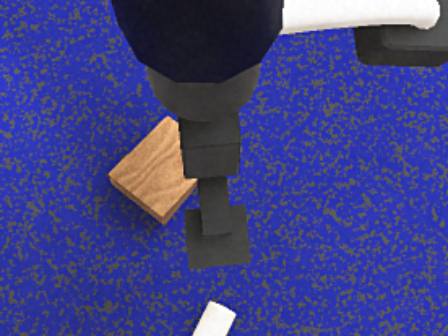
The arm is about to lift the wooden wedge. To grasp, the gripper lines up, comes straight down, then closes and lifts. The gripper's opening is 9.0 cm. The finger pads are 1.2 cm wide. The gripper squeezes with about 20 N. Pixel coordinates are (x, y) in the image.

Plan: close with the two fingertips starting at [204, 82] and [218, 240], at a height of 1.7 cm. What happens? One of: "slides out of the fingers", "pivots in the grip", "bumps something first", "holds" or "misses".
misses
